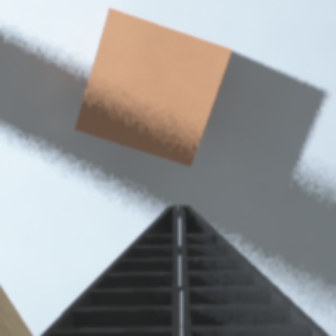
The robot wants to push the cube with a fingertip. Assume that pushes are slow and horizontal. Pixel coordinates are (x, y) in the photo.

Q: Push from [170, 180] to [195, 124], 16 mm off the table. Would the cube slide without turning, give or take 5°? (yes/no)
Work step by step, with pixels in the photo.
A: In the photo, it goes mostly up.
The center of mass is at [153, 84].
The push's line passes right of the center of mass.
Pushing up, right of the center of mass, turns it counterclockwise.
Answer: no
